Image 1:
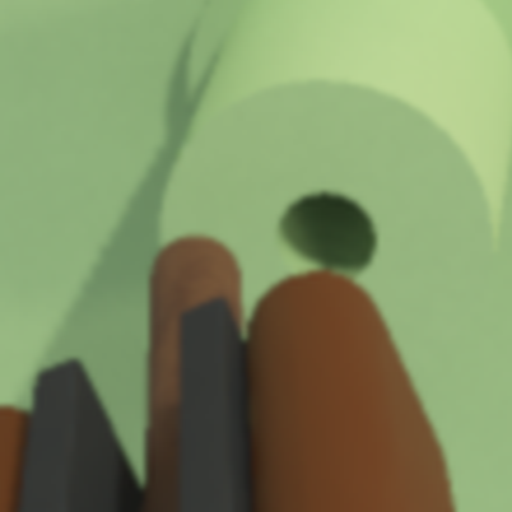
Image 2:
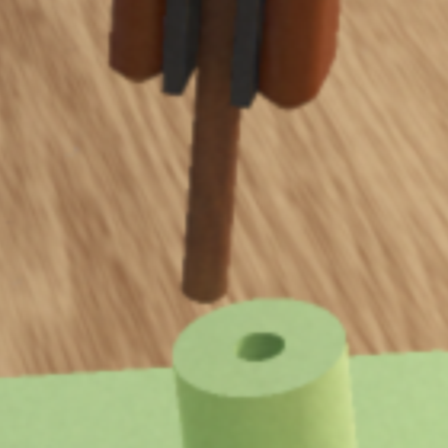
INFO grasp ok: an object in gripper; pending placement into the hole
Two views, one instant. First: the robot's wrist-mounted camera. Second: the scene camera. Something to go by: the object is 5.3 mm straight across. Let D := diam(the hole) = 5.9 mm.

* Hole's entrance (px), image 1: (326, 238)
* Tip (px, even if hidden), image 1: (196, 274)
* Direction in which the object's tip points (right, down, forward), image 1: [-0.06, -0.40, 0.92]
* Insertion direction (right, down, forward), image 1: [0.08, -0.45, 0.89]
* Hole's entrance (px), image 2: (259, 346)
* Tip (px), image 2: (204, 294)
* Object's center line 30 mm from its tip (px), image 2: (220, 72)
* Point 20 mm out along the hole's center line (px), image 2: (242, 198)
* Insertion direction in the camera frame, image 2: [0.01, 0.89, 0.46]
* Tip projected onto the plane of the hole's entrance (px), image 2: (208, 332)
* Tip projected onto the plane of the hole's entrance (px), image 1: (208, 239)

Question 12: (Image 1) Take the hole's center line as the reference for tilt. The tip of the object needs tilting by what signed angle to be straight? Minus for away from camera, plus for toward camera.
+6°

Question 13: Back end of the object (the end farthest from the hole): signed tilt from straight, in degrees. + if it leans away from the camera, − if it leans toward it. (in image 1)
-6°

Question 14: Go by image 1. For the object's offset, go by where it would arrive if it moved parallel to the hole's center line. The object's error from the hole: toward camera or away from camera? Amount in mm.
Away from camera, 2 mm.

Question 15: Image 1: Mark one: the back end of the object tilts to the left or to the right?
right

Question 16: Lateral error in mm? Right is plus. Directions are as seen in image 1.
-7 mm

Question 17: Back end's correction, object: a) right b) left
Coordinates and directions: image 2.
b

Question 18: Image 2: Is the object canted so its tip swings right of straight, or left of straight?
Left
